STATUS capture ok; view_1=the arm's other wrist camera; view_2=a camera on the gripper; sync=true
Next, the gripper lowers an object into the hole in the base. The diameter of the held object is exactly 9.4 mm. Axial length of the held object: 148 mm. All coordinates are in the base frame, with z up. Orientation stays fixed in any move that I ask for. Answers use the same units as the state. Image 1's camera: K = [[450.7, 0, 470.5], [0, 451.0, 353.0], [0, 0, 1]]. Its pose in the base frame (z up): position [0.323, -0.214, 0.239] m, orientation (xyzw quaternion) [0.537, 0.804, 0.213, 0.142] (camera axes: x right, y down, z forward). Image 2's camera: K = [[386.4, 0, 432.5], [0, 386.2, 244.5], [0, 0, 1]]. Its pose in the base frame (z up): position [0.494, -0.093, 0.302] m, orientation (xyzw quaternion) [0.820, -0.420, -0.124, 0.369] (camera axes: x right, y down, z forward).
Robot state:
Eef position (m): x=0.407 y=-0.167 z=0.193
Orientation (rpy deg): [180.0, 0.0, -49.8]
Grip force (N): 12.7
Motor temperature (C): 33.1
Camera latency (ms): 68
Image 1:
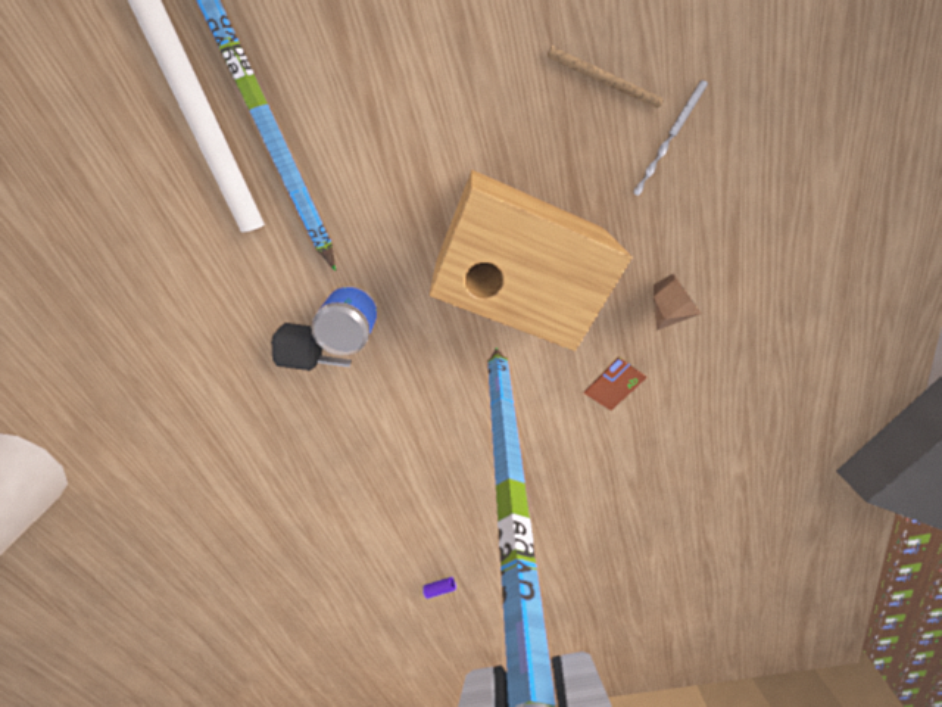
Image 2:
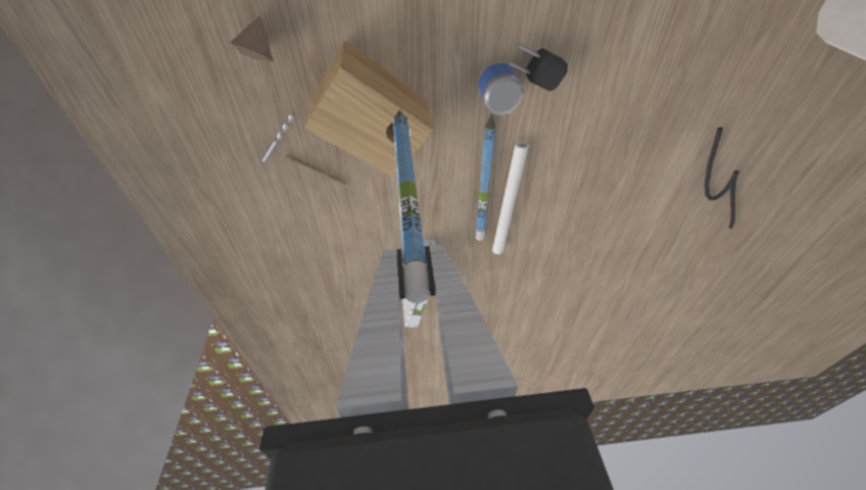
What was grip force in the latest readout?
12.7 N
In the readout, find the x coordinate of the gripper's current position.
0.407
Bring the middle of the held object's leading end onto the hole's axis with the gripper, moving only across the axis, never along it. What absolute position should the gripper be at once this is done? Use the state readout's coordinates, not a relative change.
x=0.386 y=-0.181 z=0.193
